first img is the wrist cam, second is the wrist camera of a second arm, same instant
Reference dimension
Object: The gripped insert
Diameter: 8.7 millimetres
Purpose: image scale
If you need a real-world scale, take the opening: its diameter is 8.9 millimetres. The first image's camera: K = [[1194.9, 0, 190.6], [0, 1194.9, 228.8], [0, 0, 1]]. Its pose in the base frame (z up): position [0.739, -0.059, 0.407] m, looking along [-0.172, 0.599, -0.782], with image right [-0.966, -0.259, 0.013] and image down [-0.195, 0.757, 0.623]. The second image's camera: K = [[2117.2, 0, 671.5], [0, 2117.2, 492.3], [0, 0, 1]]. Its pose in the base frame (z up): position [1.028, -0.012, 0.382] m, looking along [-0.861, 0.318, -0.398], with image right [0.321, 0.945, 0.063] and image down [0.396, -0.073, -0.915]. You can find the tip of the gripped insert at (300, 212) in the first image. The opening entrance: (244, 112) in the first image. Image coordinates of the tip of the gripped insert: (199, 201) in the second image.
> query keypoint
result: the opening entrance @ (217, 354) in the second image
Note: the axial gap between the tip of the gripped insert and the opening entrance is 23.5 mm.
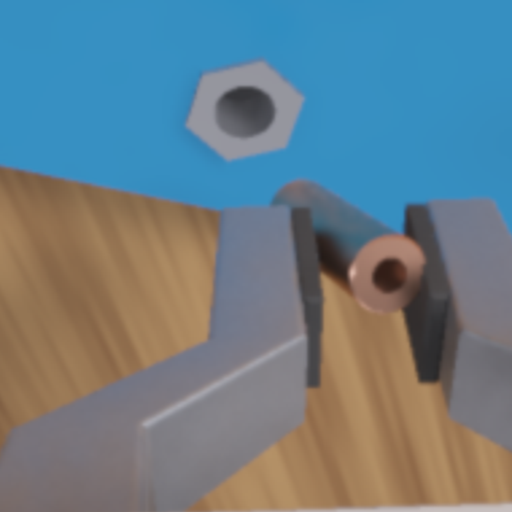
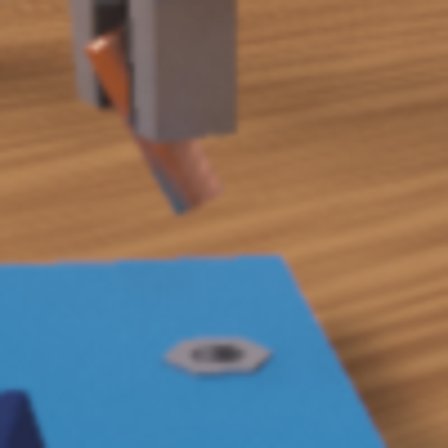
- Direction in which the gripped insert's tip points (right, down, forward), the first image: [-0.24, -0.25, 0.94]
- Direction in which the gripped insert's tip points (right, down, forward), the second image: [0.40, 0.83, 0.39]
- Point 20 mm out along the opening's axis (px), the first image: (252, 196)
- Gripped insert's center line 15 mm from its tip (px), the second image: (152, 116)

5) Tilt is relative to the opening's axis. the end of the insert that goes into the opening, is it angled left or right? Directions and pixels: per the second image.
right

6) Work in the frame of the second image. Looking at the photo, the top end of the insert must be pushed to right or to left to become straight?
right

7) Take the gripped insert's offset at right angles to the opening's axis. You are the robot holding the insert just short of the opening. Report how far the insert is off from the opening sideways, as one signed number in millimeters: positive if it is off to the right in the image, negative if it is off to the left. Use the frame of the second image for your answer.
-2.3 mm
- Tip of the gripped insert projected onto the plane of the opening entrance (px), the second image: (203, 342)
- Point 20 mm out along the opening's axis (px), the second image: (215, 233)

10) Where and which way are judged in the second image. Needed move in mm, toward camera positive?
5.6 mm

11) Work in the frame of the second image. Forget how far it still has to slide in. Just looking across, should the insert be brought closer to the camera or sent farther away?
closer
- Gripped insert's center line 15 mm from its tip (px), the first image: (342, 242)
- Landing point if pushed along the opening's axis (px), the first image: (286, 112)

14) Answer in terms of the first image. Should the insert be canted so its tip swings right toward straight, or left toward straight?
Right

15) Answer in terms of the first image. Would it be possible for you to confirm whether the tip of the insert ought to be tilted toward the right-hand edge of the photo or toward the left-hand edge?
It ought to be tilted toward the right-hand edge.

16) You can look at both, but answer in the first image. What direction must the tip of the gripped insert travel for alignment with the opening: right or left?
Left
